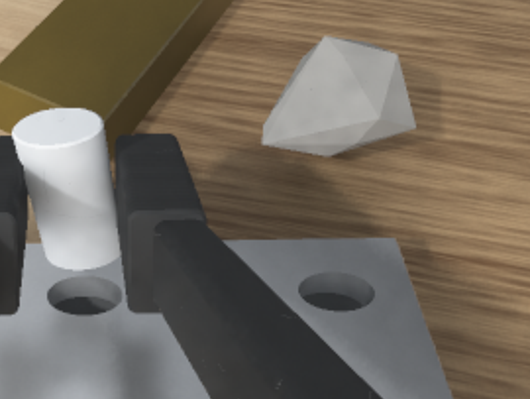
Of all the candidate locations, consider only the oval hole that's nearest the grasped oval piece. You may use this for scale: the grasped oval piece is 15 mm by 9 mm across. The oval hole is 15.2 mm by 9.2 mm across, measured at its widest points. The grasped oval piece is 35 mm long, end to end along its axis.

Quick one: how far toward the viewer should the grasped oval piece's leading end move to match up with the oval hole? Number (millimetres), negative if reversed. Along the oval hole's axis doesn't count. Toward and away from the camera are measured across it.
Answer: 1
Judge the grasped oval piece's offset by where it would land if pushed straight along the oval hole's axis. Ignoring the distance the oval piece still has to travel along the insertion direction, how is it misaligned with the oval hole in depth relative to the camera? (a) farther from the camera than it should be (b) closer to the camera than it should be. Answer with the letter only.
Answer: a
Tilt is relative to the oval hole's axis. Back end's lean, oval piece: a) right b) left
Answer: b
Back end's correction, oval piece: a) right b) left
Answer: a
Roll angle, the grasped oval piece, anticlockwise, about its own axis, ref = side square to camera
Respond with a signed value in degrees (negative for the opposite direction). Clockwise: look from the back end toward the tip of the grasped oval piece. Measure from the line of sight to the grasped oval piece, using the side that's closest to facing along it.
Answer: -9
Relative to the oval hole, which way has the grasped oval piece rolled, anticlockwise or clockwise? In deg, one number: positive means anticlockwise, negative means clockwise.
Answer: 0
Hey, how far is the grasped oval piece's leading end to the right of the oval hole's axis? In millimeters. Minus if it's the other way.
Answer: 0
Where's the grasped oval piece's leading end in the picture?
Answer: (84, 250)
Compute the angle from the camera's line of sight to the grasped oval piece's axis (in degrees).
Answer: 36 deg
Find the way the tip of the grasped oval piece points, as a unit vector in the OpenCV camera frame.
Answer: [0.14, 0.72, 0.68]
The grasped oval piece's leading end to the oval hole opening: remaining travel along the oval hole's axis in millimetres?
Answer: 13 mm
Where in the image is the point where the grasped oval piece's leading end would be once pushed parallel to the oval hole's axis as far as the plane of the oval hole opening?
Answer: (84, 290)
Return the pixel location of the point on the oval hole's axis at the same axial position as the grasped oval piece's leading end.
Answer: (84, 255)
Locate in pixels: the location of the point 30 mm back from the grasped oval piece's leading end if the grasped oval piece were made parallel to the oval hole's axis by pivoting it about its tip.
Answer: (85, 142)
